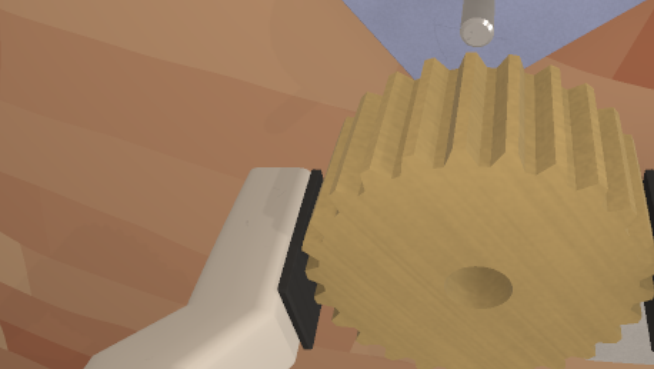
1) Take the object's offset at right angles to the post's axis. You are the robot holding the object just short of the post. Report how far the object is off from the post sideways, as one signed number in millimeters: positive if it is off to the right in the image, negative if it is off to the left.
+2.6 mm

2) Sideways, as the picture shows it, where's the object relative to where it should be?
Too far right

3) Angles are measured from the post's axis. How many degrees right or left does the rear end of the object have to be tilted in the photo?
2° right.
